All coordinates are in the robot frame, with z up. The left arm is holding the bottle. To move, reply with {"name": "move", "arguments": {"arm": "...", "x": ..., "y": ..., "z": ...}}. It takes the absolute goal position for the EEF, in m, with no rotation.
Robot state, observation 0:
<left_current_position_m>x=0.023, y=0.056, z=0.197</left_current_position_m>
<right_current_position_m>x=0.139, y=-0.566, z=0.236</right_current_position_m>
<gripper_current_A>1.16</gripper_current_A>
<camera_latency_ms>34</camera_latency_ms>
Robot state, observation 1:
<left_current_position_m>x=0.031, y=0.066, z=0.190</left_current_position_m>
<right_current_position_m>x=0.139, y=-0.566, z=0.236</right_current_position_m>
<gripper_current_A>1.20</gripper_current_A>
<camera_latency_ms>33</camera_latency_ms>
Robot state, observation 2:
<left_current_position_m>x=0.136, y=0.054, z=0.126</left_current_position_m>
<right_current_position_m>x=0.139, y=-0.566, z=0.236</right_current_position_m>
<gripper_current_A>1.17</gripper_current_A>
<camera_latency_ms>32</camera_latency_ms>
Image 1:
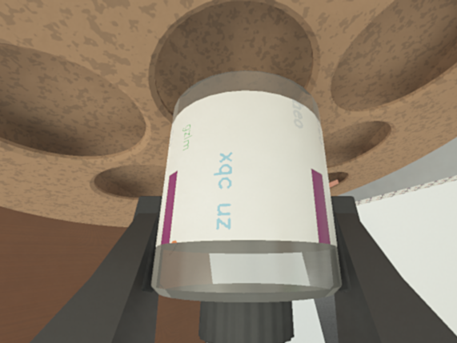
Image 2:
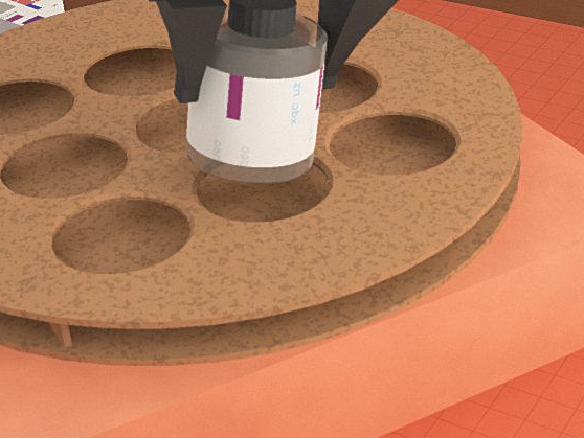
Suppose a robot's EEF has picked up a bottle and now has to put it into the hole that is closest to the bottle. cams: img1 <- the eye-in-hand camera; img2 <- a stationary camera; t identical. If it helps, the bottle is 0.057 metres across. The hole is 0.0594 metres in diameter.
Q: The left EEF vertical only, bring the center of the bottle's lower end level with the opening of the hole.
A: {"name": "move", "arguments": {"arm": "left", "x": 0.136, "y": 0.054, "z": 0.117}}
